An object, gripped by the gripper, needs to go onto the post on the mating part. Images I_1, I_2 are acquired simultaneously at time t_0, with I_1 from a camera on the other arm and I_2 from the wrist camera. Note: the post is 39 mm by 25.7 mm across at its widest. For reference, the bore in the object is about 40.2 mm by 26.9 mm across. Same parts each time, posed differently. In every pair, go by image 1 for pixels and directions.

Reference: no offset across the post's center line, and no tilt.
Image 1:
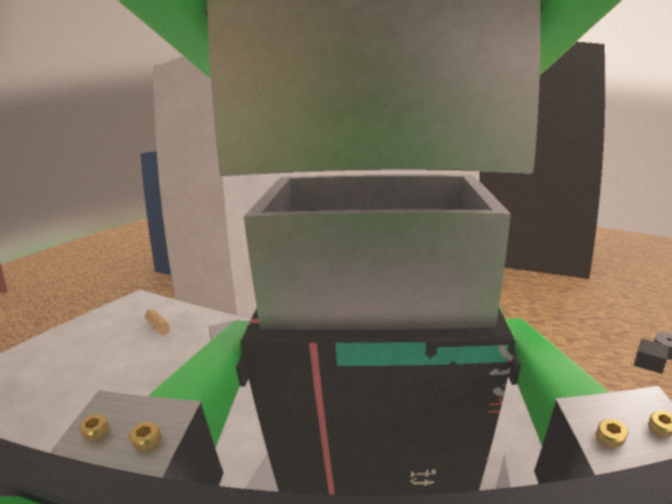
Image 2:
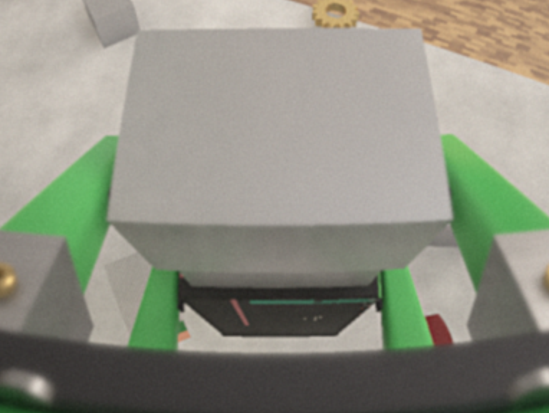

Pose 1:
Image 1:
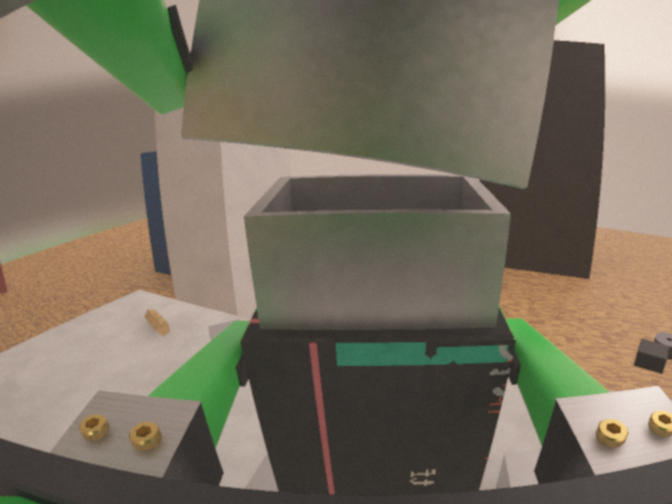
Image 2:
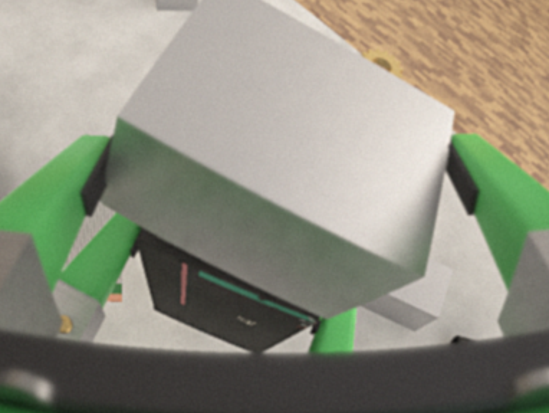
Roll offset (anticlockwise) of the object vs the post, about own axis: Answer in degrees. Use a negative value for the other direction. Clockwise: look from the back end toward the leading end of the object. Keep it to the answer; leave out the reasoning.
-1

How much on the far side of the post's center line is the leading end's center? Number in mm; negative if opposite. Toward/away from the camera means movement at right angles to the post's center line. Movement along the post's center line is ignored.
-6.0

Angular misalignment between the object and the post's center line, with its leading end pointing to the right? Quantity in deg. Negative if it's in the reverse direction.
-10
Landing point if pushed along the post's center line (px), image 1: [358, 200]

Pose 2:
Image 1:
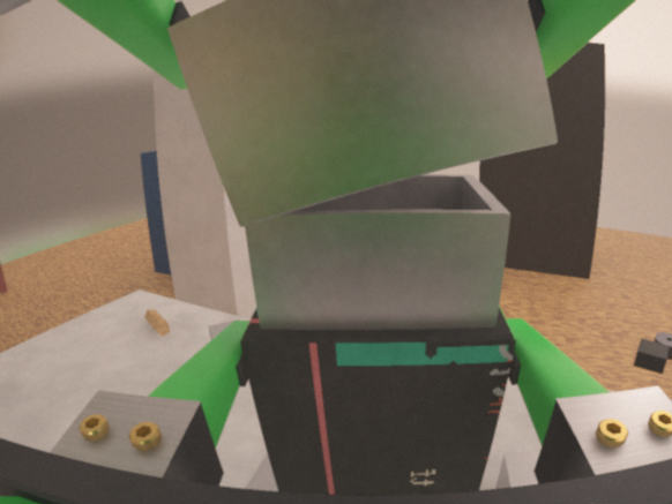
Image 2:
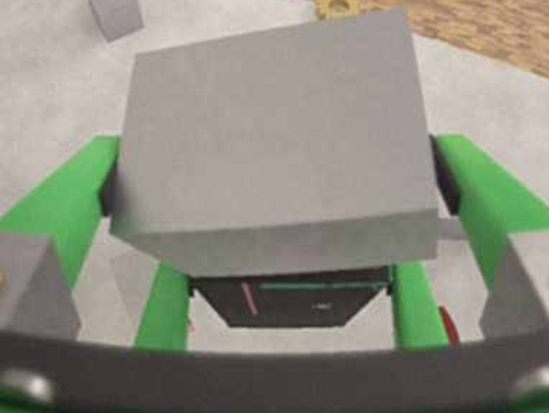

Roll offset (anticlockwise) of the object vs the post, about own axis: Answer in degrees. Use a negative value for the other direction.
0

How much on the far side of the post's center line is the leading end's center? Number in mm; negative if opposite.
-3.4

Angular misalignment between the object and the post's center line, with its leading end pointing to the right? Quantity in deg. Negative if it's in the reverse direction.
+15
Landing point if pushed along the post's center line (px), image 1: [392, 195]

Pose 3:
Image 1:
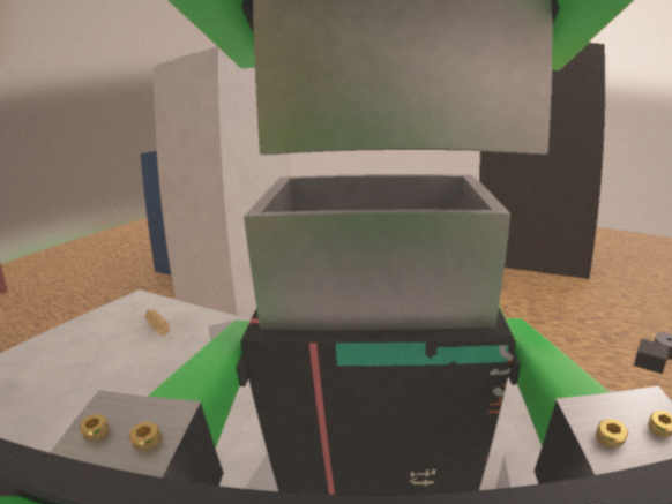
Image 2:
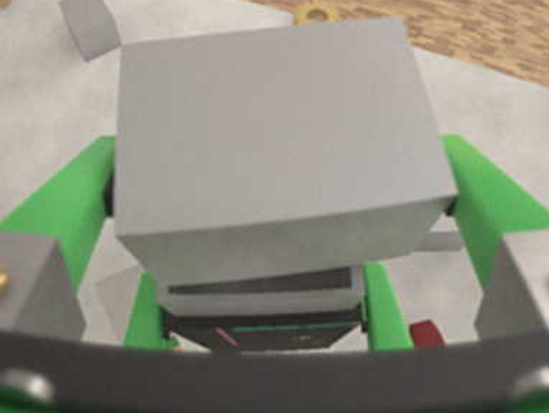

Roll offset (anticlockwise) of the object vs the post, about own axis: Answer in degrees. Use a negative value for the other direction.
+5

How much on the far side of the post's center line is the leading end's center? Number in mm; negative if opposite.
+5.3

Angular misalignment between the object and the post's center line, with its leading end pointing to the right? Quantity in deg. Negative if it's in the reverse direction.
0
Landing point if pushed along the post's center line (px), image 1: [397, 183]
